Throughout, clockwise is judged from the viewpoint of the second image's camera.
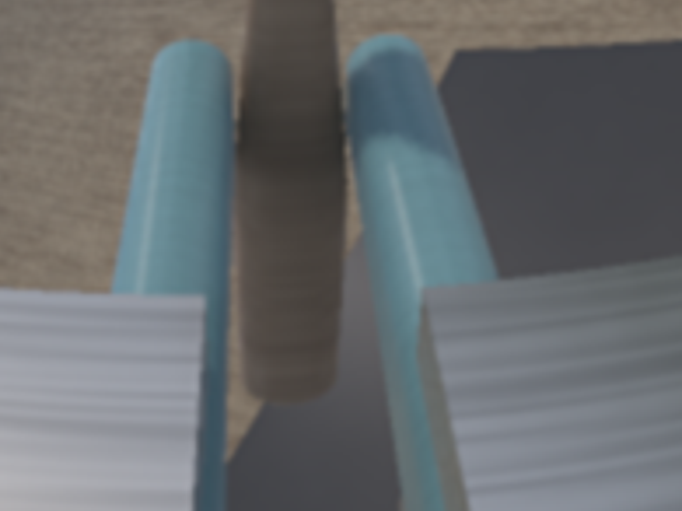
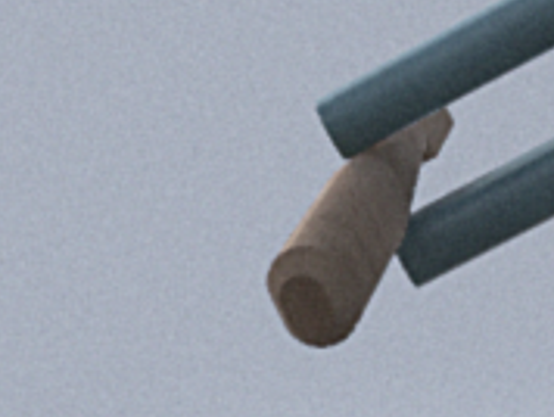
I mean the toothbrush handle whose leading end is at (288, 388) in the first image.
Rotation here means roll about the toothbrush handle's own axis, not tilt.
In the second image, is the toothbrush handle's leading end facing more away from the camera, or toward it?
toward
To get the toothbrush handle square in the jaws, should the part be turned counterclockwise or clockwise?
counterclockwise
